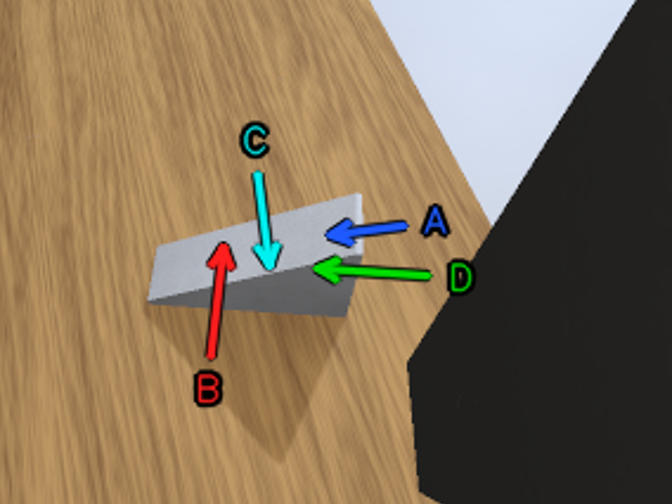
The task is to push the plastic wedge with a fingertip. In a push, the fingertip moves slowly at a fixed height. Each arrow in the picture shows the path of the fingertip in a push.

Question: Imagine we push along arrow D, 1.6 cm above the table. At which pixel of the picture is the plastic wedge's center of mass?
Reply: (279, 264)

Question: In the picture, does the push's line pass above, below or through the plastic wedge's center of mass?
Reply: Through it

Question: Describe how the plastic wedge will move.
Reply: It slides along with almost no turn.
